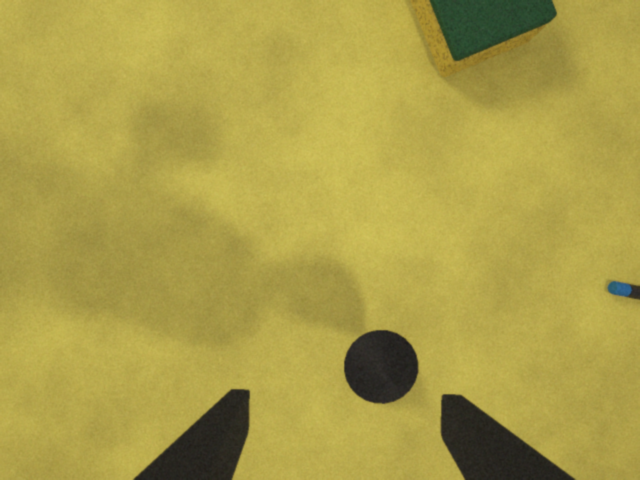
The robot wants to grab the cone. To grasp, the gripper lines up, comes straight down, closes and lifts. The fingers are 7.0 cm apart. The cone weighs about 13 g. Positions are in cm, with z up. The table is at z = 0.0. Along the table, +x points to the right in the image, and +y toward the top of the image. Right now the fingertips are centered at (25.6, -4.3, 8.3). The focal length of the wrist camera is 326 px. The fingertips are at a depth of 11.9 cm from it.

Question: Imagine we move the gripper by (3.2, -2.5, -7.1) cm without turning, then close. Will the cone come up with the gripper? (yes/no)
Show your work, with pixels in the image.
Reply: Open fingertips: (331, 385) and (451, 388)
Their height above the table: 1.2 cm
Way in: clear.
The fingers overlap it by 1.2 cm from their tips.
They meet a corner or a slope.
That's too steep for friction to hold.
Answer: no
